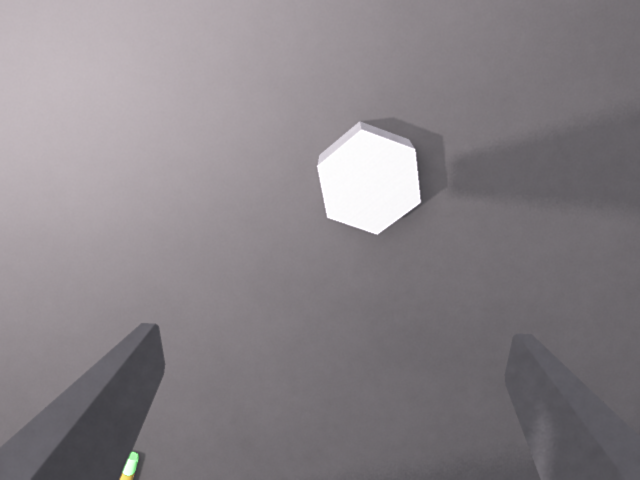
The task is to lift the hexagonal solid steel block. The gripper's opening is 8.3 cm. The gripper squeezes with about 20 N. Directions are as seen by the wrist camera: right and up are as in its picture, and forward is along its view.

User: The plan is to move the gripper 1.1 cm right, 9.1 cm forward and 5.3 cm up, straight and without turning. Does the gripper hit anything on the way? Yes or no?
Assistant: No

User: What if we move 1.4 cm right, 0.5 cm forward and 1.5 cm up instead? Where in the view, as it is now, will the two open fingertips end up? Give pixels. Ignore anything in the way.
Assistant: (224, 280) and (557, 289)

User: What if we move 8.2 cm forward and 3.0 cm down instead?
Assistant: (228, 372) and (428, 378)
